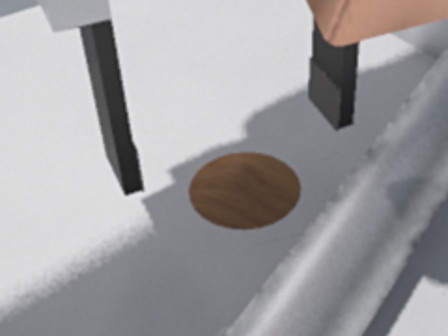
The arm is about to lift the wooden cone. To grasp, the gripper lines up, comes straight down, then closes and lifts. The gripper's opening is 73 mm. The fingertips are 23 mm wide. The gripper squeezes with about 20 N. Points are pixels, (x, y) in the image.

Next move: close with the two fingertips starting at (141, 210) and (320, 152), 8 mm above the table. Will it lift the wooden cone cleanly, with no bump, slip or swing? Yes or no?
No
